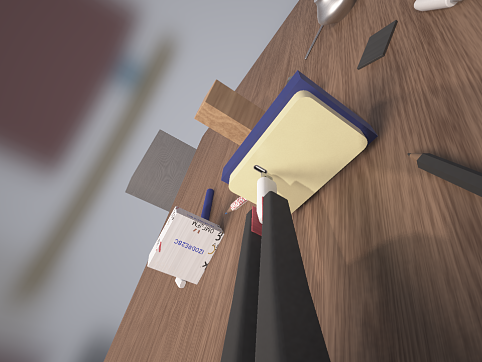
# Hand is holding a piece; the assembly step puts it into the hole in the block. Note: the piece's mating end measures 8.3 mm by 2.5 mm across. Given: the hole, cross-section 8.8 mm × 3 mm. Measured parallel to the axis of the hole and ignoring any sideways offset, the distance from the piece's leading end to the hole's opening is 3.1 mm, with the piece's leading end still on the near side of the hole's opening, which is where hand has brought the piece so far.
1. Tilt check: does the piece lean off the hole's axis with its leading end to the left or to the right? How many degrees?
0.0 degrees

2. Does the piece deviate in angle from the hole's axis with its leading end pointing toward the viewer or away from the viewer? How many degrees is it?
0.0 degrees

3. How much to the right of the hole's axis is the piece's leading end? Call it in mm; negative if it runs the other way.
+3.7

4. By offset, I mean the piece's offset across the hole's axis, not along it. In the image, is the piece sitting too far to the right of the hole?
Yes

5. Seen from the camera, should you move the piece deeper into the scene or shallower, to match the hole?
Shallower
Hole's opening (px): (260, 169)
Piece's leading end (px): (266, 176)
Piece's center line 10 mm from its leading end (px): (267, 186)
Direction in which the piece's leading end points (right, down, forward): [0.04, -0.62, 0.78]
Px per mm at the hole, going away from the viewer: 1.3
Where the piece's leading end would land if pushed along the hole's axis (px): (266, 172)
